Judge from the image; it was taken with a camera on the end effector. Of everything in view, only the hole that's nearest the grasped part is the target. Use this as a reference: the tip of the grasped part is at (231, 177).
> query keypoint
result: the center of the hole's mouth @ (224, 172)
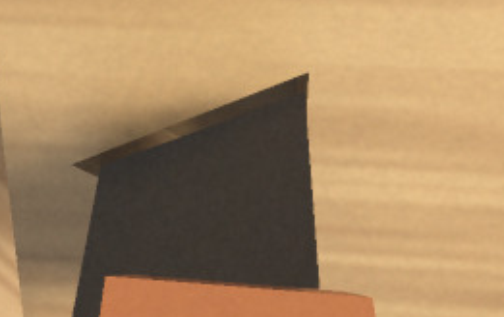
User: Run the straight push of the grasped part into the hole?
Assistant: Yes. It's lined up and straight, so push it straight in.
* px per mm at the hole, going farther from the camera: 9.9
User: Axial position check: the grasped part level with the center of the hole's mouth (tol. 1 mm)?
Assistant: yes
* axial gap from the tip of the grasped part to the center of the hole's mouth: 0.4 mm
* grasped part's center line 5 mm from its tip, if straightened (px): (231, 238)
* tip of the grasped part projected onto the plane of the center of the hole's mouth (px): (231, 173)
